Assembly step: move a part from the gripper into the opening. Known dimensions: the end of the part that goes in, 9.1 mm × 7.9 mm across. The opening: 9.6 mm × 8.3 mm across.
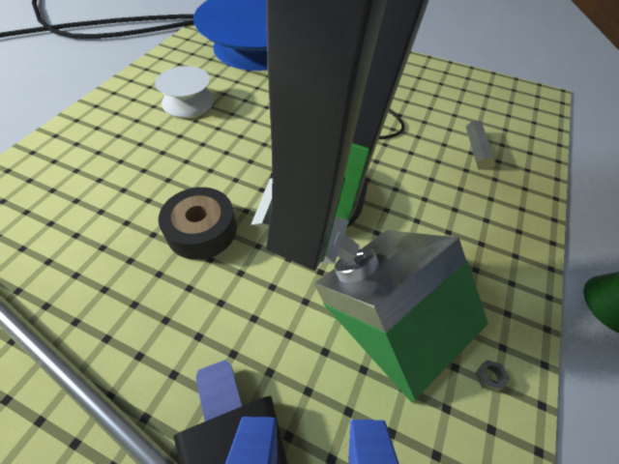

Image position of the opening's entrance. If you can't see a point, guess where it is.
[353, 259]

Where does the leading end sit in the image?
[351, 251]

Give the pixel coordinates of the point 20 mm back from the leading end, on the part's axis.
[312, 228]

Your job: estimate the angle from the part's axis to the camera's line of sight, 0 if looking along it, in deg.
51 deg

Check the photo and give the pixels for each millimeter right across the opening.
2.5

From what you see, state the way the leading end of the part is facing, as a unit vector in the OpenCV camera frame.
[0.73, 0.44, 0.52]

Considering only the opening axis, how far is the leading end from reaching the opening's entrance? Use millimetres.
7 mm

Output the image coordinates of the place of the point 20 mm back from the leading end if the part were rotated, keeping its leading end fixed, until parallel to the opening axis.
[330, 204]

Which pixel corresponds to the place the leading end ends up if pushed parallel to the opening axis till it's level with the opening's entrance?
[357, 266]

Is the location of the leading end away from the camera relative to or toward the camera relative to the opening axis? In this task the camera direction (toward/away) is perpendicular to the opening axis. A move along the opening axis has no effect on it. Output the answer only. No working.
toward

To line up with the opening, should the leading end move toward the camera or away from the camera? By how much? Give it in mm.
away, 8 mm

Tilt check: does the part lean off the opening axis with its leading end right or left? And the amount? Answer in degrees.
right, 27 deg

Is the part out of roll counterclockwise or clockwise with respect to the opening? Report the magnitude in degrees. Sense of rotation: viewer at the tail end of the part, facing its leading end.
counterclockwise, 11 deg

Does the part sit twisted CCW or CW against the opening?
It sits twisted 11° CCW.

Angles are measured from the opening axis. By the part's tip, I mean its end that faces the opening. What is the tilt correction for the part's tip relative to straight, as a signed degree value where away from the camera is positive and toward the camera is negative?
-21°

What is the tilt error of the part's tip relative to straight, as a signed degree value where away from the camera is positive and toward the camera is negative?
+21°
